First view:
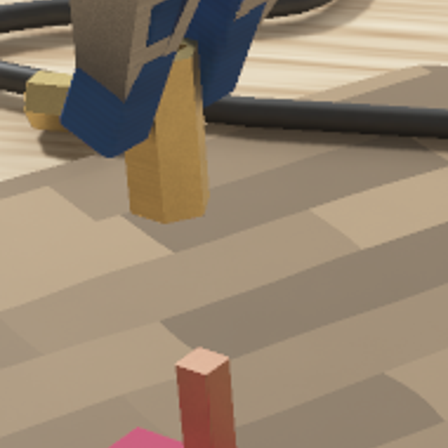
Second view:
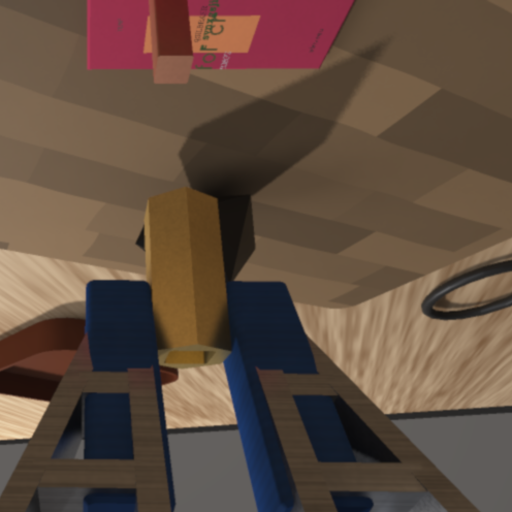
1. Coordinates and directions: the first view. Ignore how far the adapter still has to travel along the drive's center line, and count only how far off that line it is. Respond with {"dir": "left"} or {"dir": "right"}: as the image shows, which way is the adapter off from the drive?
{"dir": "left"}

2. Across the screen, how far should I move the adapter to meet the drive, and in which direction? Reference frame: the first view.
2.7 mm to the right

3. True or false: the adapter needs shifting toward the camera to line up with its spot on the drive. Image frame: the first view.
True

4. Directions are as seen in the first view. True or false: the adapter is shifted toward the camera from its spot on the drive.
False

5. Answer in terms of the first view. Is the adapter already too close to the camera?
No
